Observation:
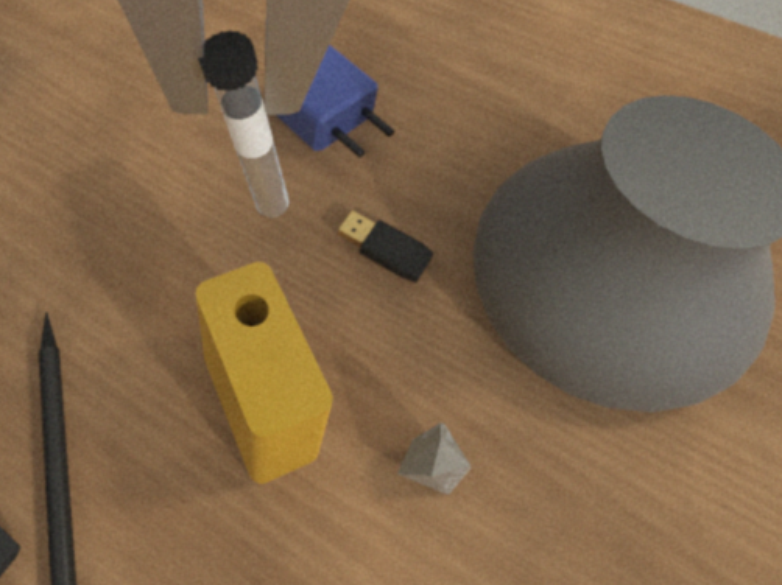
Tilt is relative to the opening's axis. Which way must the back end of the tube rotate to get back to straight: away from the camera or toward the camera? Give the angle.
Away from the camera, 6°
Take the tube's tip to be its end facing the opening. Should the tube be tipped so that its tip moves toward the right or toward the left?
Its tip should move toward the left.
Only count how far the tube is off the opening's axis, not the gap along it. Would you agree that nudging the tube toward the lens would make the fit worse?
No
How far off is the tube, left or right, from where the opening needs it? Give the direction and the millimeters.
5 mm right
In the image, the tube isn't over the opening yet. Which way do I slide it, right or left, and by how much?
Left, 5 mm
